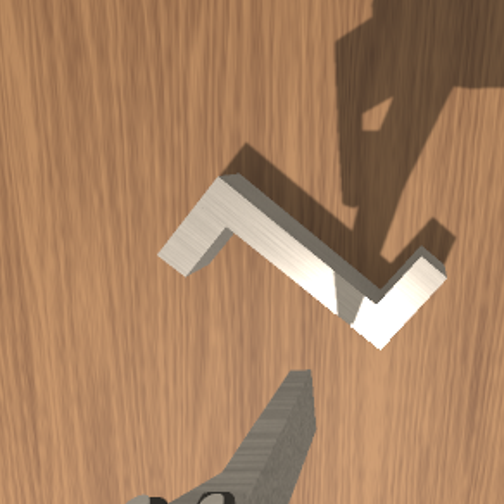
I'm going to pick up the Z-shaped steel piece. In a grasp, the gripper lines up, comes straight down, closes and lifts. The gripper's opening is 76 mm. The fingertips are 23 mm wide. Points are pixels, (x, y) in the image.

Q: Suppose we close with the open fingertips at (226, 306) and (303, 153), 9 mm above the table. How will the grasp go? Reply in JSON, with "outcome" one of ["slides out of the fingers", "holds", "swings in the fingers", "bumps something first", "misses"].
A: {"outcome": "holds"}
